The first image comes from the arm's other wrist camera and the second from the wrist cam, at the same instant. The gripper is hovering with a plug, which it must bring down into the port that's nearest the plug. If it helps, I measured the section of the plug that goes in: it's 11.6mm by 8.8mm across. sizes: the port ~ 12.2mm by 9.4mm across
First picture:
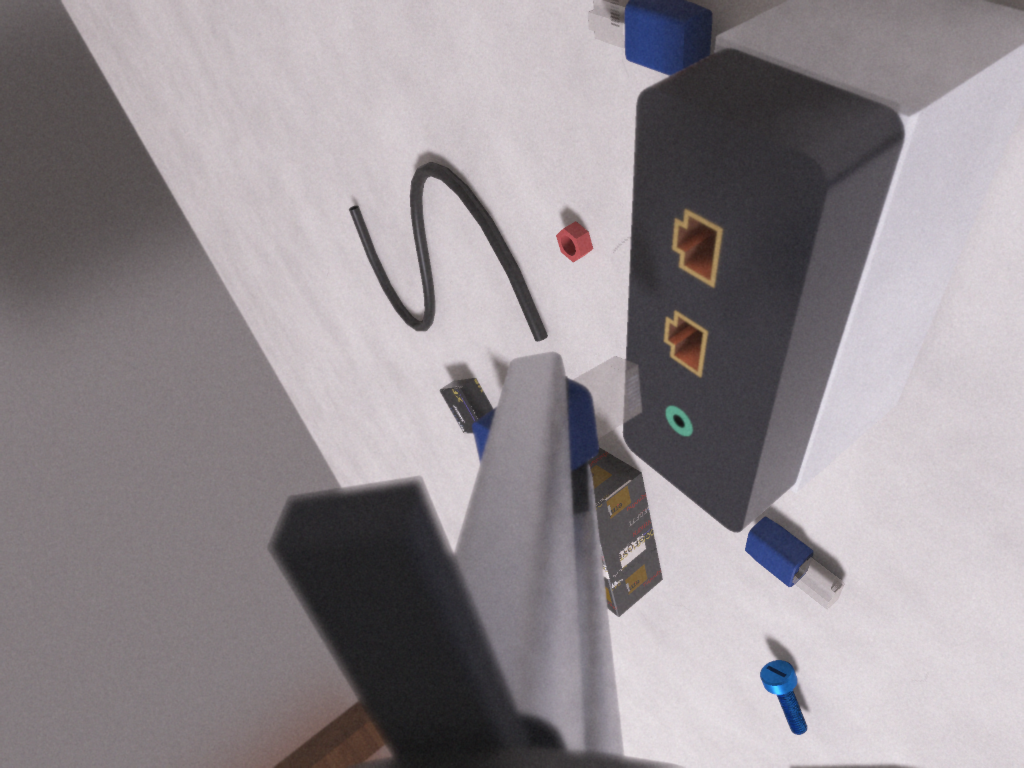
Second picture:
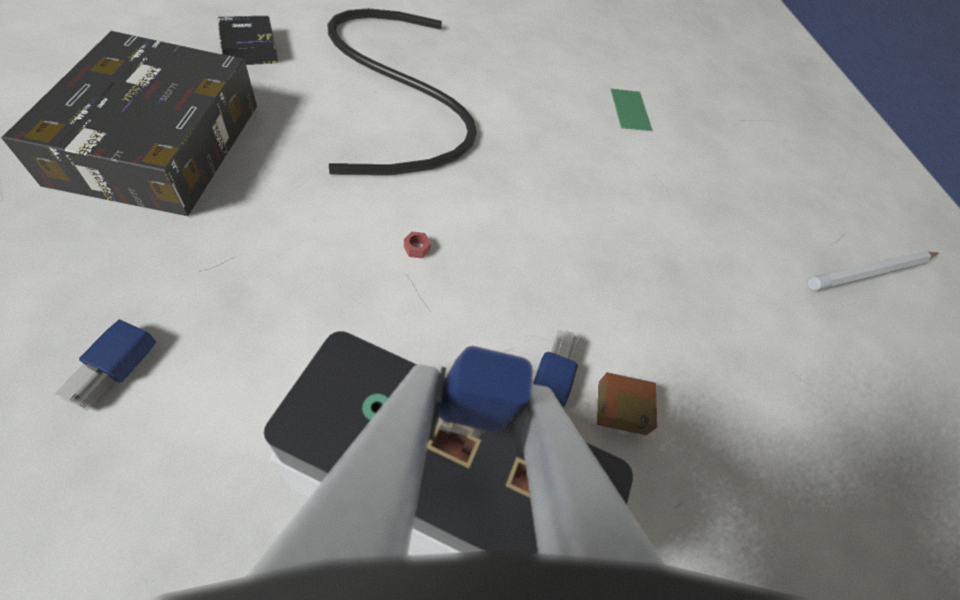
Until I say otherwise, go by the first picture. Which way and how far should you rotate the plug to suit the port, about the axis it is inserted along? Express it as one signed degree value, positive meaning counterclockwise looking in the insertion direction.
-16°

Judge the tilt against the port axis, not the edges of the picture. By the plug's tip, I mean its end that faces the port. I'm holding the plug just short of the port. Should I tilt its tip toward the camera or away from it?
Toward the camera.

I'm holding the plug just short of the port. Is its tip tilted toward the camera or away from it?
Away from the camera.

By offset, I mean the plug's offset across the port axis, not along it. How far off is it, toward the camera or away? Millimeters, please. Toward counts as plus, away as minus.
-0.8 mm

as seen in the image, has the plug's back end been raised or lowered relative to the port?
it's been raised.

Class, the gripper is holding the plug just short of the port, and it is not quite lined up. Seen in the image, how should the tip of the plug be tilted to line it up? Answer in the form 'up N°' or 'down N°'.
up 4°

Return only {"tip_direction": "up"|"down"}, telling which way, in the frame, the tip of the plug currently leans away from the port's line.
{"tip_direction": "down"}
